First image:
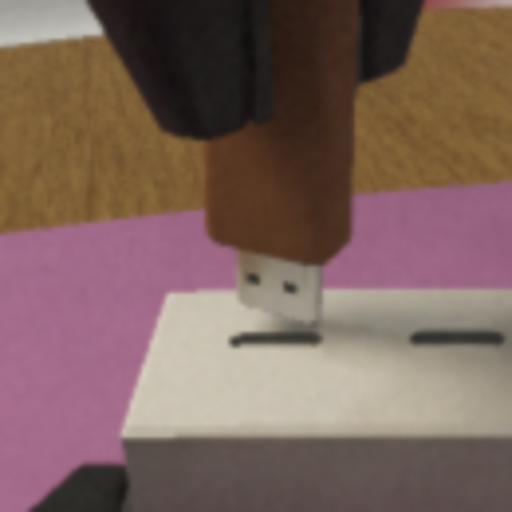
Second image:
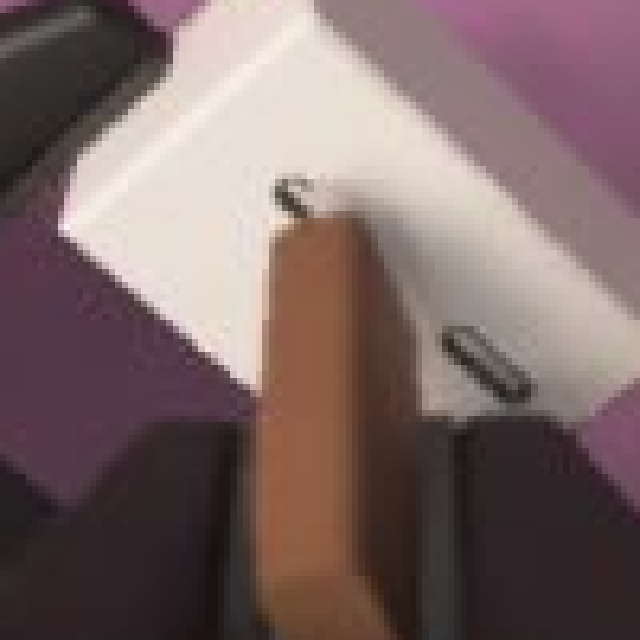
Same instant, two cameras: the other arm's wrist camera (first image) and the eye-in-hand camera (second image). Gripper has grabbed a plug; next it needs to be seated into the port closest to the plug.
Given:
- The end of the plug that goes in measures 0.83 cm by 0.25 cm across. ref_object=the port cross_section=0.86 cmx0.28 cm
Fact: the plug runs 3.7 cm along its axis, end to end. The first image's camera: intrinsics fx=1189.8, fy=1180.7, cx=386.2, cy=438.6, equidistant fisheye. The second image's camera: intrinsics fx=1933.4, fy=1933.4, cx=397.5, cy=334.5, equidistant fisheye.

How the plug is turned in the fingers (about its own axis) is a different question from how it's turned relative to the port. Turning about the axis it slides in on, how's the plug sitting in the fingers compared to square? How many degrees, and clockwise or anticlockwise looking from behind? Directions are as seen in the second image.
18.1 degrees anticlockwise

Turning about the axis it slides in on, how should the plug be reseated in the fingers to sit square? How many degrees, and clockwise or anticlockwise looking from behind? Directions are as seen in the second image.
18.1 degrees clockwise

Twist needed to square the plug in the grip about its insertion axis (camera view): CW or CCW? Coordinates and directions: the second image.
CW

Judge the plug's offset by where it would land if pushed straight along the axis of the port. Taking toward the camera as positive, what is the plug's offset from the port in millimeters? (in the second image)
1 mm

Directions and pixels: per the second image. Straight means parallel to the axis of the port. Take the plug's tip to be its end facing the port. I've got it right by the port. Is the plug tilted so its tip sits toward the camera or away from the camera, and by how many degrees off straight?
Tip toward the camera, 3.1°

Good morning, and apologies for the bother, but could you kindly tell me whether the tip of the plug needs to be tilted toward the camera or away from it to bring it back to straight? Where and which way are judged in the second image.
Away

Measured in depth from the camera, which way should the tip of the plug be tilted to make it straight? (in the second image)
Away from the camera

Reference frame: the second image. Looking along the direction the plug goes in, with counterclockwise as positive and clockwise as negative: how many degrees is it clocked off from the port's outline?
-23.2°

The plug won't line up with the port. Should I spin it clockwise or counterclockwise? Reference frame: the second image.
Spin it 23.2° counterclockwise.

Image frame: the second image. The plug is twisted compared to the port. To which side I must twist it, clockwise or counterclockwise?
Counterclockwise

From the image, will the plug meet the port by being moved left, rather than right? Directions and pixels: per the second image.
Yes

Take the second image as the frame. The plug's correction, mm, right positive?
-1 mm
